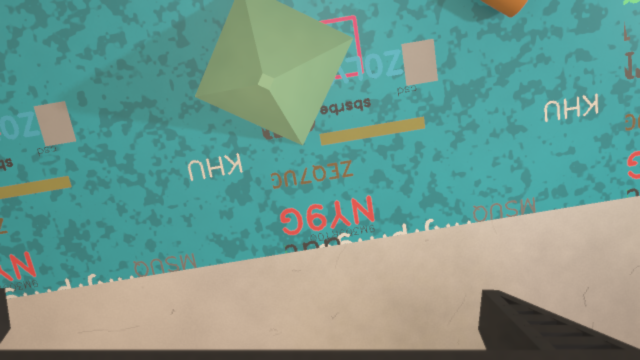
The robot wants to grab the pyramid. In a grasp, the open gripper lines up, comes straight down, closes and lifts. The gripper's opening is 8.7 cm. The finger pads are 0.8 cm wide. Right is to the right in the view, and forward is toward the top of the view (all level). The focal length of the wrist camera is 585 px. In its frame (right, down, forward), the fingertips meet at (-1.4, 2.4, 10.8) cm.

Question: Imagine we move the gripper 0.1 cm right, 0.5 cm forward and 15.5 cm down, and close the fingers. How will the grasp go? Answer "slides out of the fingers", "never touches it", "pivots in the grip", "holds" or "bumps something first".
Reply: slides out of the fingers
